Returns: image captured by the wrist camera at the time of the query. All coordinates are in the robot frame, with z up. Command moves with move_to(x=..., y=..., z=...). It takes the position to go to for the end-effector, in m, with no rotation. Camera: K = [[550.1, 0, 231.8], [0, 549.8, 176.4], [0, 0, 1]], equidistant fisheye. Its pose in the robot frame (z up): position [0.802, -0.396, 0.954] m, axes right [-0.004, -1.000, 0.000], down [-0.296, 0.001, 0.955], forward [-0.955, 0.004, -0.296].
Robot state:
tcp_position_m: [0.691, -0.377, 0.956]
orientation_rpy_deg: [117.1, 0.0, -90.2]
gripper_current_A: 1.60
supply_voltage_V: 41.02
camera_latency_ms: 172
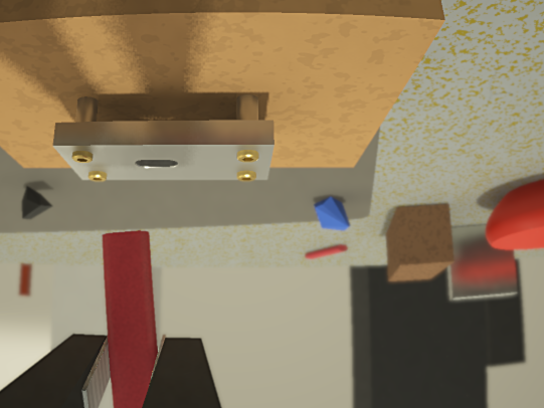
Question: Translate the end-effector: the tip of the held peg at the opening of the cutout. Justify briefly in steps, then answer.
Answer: Now at [0.691, -0.377, 0.956]
Move by [-0.015, -0.003, -0.020]
x: 0.691 - 0.015 = 0.676
y: -0.377 - 0.003 = -0.380
z: 0.956 - 0.020 = 0.936
Final answer: move_to(x=0.676, y=-0.380, z=0.936)
